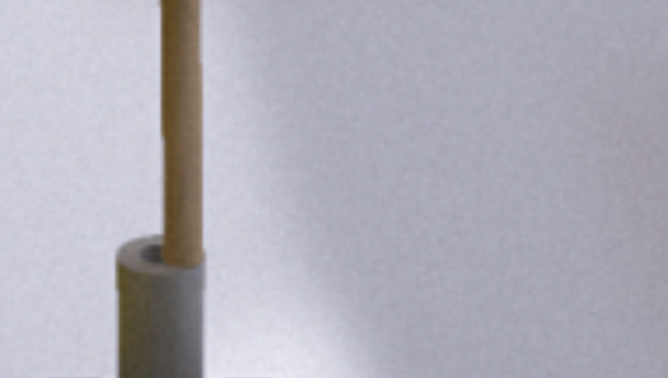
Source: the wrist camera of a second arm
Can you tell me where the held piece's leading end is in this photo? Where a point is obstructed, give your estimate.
(183, 258)

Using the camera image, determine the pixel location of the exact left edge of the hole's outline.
(138, 253)

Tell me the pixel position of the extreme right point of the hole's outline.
(183, 254)

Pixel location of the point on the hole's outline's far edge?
(161, 244)

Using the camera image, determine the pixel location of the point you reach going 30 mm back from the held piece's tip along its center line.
(180, 22)

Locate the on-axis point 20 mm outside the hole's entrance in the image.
(160, 100)

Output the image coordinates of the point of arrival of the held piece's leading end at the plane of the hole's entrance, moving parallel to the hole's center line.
(183, 260)

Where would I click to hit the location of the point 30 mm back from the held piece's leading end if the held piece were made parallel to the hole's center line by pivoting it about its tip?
(184, 22)

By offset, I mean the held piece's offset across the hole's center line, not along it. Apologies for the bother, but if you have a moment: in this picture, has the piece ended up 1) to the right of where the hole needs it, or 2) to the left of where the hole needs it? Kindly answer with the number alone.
1

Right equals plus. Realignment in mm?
-2.8 mm

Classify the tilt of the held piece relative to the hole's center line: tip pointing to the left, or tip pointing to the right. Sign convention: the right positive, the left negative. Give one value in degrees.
1

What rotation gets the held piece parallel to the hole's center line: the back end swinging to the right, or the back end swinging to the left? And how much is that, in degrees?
right, 1°

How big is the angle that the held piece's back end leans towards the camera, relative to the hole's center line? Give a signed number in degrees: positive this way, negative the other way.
-1

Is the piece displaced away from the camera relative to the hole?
No

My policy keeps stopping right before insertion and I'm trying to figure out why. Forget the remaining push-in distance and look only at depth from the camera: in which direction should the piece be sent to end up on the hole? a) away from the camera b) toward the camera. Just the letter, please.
a
